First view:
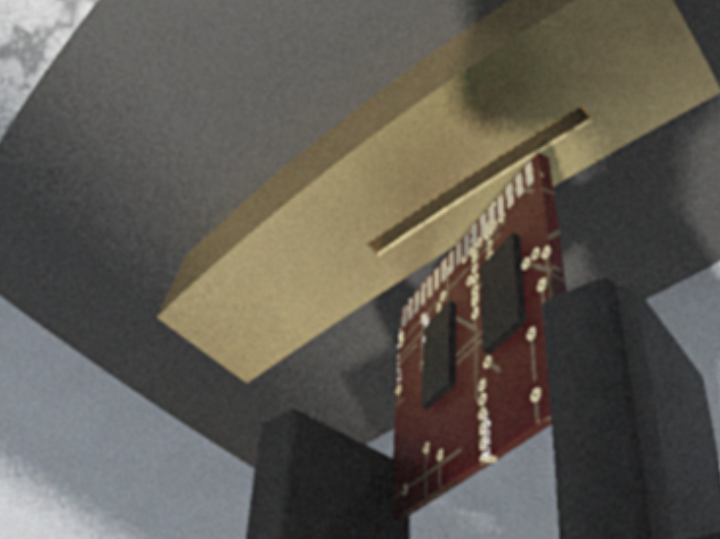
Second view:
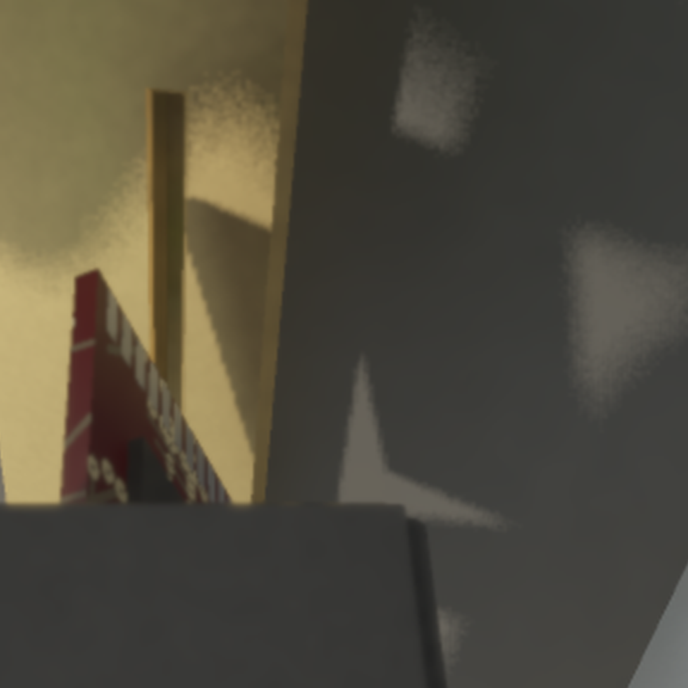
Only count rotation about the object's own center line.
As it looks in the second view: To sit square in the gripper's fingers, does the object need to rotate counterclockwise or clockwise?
clockwise
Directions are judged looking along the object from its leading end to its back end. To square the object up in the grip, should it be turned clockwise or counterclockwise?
counterclockwise
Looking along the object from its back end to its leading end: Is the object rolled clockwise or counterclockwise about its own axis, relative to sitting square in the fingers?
counterclockwise
